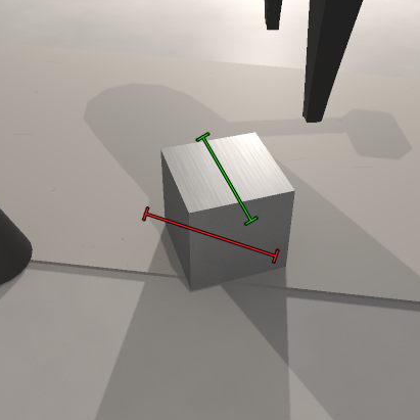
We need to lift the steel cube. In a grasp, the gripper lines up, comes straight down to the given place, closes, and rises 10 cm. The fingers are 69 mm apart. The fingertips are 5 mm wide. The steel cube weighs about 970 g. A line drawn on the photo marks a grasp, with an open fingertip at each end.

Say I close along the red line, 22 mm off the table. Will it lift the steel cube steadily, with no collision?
No
